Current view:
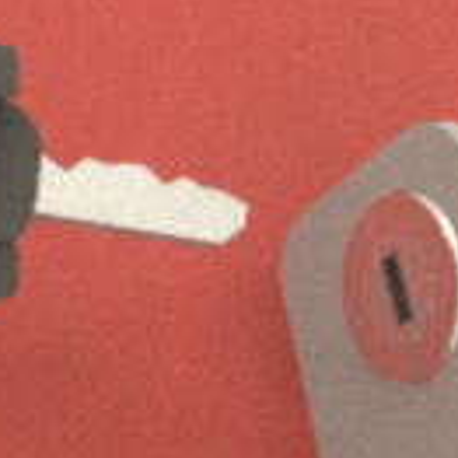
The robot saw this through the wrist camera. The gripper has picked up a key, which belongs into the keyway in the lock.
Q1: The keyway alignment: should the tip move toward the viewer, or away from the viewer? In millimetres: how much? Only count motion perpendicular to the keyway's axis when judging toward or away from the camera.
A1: toward, 0.6 mm
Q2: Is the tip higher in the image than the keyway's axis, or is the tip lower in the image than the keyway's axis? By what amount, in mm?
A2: higher, 9.4 mm
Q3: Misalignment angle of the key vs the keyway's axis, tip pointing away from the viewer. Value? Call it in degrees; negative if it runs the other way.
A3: -14
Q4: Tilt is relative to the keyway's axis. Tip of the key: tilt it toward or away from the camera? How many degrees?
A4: Away, 14°
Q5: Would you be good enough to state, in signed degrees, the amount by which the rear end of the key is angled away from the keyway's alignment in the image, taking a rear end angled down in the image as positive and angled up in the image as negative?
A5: -11°
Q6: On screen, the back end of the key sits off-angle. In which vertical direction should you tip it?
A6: Down
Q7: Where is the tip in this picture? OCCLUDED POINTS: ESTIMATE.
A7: (242, 218)
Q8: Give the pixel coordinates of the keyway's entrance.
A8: (397, 288)
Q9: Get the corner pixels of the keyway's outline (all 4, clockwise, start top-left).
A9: (380, 259), (395, 249), (413, 318), (398, 326)
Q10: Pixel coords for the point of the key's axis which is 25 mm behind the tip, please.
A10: (33, 182)
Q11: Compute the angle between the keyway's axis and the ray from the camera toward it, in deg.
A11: 51°
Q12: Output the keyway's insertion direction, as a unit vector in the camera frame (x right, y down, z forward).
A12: [0.95, 0.00, 0.30]
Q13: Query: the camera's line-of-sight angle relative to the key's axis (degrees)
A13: 73°
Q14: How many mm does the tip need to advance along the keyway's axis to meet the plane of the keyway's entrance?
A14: 22.6 mm
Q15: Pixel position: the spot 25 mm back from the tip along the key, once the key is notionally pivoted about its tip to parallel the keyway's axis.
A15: (44, 223)
